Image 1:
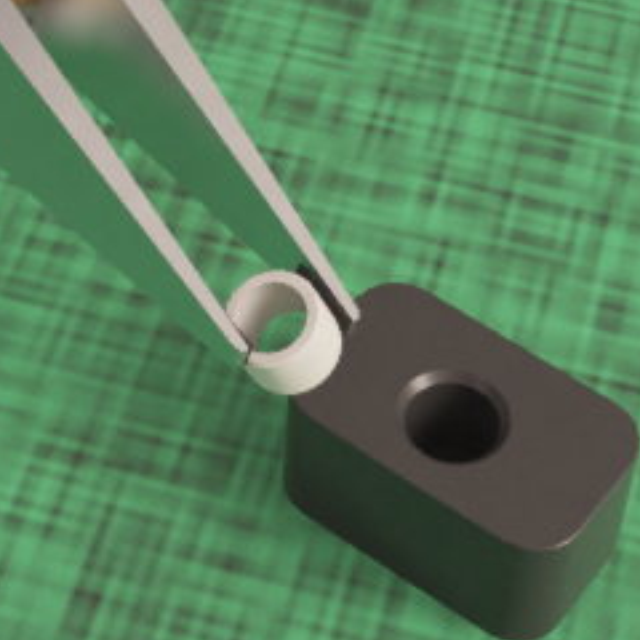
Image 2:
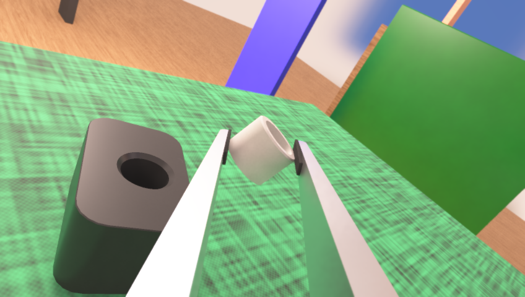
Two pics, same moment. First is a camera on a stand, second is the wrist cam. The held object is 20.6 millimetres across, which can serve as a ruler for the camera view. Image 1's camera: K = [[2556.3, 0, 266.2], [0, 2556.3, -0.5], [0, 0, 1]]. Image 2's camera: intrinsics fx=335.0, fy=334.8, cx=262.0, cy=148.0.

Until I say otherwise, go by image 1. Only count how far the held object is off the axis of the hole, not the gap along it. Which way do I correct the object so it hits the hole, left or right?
right
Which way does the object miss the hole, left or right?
left
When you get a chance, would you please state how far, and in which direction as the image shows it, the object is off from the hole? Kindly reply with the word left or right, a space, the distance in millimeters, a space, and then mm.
left 34.9 mm
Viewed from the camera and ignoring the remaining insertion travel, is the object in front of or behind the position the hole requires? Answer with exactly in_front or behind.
in_front
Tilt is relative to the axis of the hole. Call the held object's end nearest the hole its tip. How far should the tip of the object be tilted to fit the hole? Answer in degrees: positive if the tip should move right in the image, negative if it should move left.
-17°
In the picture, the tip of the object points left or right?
right
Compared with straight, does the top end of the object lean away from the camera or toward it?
toward
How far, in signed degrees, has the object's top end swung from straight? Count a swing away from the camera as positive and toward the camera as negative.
-18°
